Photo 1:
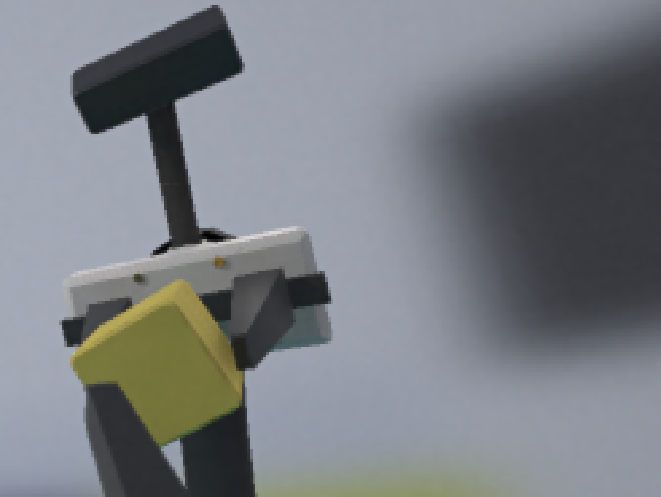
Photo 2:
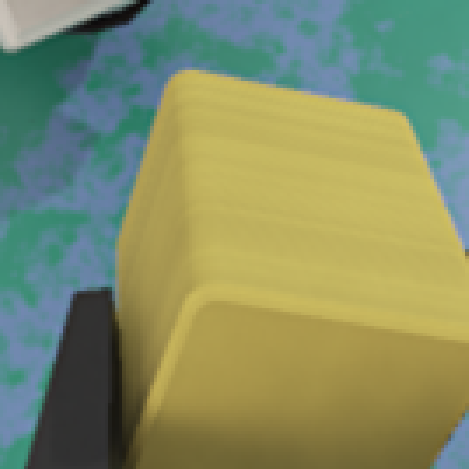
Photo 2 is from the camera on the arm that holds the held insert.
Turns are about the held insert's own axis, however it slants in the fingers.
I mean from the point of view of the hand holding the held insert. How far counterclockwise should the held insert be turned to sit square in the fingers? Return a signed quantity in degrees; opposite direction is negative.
21
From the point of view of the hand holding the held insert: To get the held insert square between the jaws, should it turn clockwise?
no
